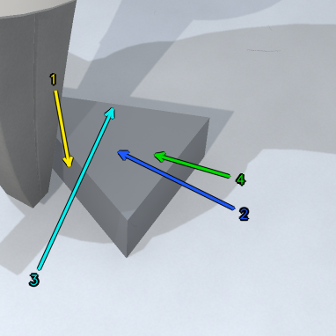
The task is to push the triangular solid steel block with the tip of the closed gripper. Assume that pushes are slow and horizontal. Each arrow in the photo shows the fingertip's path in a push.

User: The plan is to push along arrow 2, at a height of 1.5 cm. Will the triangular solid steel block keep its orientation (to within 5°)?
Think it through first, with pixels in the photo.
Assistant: The push goes from (233, 208) to (119, 152).
In the photo, it goes mostly left.
The center of mass is at (115, 158). Projected to the push's height, it's at (115, 151).
The push's line passes through the center of mass.
Pushing left, through the center of mass, slides it with almost no turn.
Answer: Yes.
